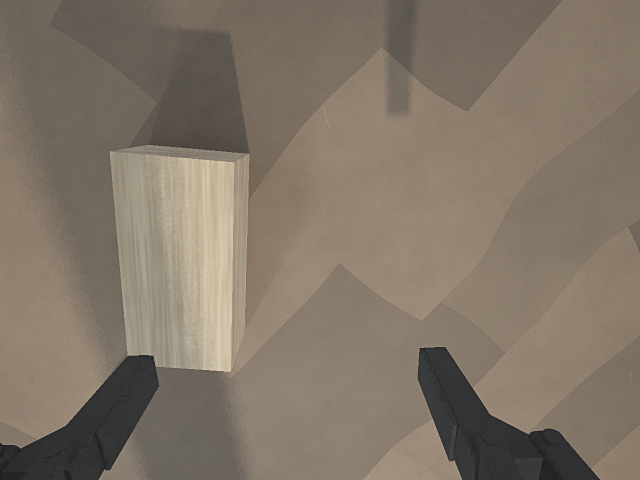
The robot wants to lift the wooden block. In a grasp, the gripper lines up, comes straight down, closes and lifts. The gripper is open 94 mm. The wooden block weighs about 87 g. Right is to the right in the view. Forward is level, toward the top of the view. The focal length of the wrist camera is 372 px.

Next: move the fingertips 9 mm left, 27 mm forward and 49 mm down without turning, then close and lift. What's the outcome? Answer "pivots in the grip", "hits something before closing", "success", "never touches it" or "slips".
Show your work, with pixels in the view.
Open fingertips: (173, 251) and (376, 246)
Their height above the table: 13 mm
Way in: a finger hits the wooden block at (157, 282).
Answer: hits something before closing

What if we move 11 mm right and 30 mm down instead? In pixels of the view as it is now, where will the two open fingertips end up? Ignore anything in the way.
(209, 325) and (424, 319)

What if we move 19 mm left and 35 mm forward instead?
(83, 281) and (369, 274)
